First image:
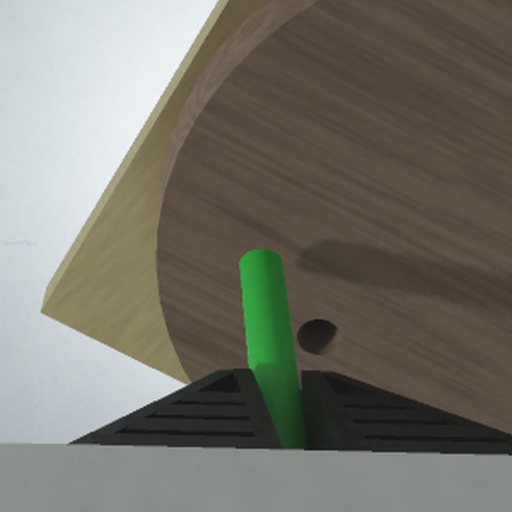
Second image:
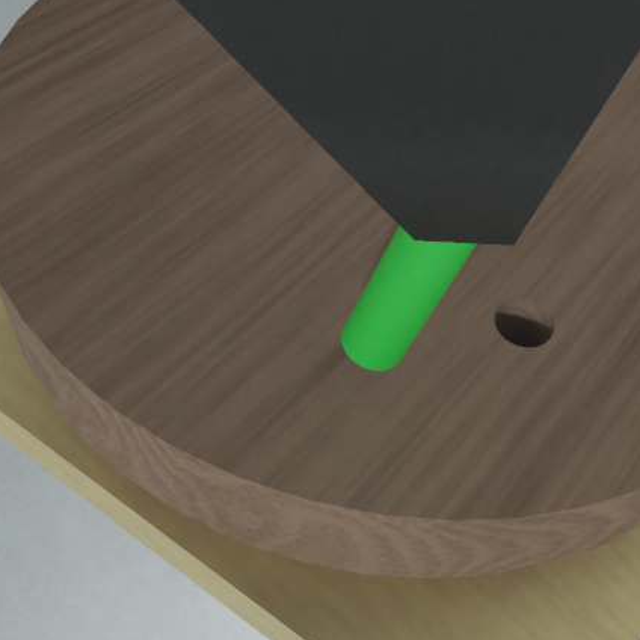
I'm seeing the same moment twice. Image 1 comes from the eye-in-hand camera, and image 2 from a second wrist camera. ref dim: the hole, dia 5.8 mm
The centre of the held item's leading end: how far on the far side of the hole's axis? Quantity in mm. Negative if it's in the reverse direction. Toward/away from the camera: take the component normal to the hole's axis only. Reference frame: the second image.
-10
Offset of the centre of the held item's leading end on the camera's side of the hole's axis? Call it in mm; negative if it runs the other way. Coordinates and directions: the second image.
10
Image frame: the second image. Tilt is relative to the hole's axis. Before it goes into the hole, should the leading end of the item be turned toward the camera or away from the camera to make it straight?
away
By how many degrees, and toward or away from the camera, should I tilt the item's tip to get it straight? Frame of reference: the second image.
4 degrees, away from the camera.
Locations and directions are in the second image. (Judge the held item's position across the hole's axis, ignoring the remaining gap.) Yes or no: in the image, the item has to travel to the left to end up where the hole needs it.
No
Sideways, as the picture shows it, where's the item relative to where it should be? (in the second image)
Too far left
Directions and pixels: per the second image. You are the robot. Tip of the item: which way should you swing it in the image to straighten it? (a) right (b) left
a
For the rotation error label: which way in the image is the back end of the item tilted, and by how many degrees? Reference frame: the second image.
Right, 13°
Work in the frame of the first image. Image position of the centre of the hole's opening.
[318, 337]
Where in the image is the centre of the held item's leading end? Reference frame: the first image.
[261, 264]
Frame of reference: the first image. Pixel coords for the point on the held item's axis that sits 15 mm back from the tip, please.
[271, 359]
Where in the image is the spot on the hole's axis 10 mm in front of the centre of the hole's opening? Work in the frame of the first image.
[326, 386]
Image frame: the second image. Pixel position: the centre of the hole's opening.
[524, 322]
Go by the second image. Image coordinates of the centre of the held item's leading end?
[372, 343]
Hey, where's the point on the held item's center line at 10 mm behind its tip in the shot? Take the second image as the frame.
[416, 270]
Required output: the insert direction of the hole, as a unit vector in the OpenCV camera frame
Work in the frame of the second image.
[-0.21, 0.55, 0.81]
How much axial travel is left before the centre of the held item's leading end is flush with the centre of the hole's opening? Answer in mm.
4 mm
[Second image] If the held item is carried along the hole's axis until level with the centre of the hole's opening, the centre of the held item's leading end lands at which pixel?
[368, 367]
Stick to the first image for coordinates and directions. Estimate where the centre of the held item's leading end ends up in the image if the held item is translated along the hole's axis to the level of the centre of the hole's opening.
[259, 248]
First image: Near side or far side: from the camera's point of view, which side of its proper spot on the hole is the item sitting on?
Near side
